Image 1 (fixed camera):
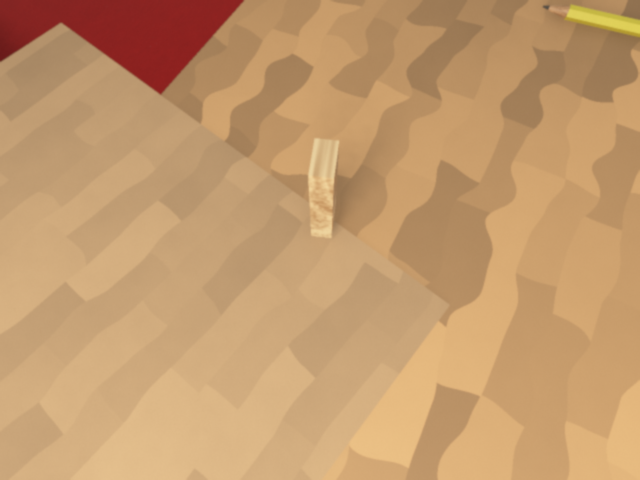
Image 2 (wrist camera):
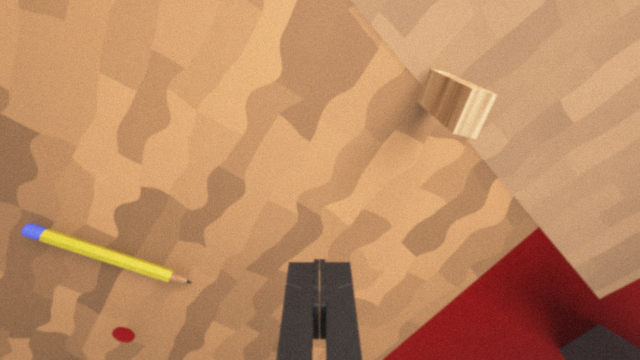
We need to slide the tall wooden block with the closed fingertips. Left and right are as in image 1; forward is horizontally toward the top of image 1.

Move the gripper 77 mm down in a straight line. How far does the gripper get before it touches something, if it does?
All the way
